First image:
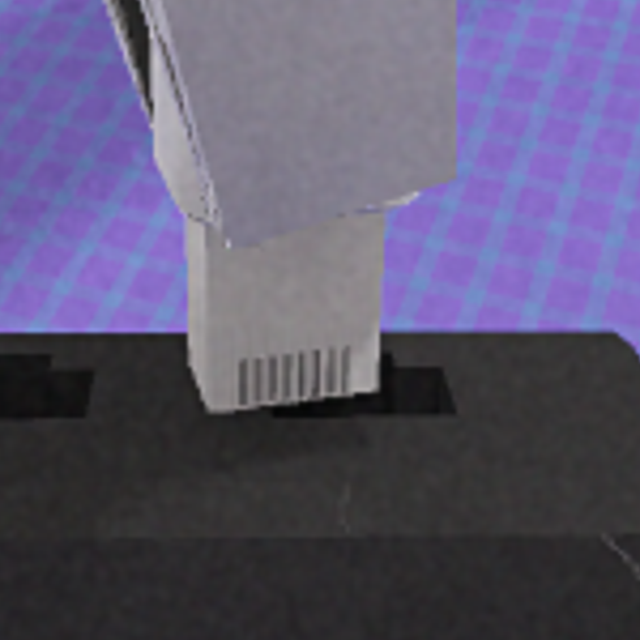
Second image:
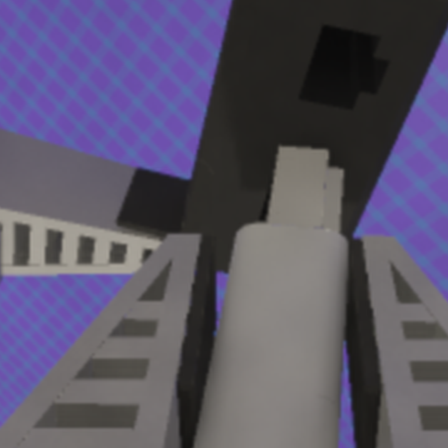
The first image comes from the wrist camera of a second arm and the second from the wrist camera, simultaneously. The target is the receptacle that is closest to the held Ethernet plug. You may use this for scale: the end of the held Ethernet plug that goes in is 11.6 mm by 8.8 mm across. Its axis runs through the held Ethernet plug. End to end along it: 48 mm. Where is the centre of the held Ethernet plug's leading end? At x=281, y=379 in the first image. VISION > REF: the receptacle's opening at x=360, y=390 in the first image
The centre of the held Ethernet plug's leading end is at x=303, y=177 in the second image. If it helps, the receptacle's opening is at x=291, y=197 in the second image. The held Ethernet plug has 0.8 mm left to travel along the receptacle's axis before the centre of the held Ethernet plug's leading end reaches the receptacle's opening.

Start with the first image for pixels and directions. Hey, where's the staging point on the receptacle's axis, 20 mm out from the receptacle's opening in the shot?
x=370, y=109

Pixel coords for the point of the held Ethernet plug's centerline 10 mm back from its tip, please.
x=283, y=248

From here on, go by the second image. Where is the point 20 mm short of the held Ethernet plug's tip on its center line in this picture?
x=287, y=297

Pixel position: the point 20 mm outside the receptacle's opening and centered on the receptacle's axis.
x=288, y=319

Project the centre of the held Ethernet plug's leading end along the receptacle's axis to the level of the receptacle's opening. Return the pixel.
x=303, y=173

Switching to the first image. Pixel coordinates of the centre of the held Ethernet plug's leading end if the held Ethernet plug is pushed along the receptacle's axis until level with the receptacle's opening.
x=281, y=389

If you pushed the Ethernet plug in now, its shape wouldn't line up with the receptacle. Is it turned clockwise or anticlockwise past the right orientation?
It's turned anticlockwise past it.

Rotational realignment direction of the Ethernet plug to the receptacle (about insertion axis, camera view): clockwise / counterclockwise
clockwise

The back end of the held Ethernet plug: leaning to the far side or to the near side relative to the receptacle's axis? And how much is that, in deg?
5° to the near side

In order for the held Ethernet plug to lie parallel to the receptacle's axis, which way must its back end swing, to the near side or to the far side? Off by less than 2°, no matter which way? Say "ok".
far side

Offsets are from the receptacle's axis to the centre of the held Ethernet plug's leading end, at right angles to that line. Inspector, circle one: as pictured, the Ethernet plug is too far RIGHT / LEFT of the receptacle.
Left

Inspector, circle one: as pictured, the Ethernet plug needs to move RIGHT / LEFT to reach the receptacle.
Right
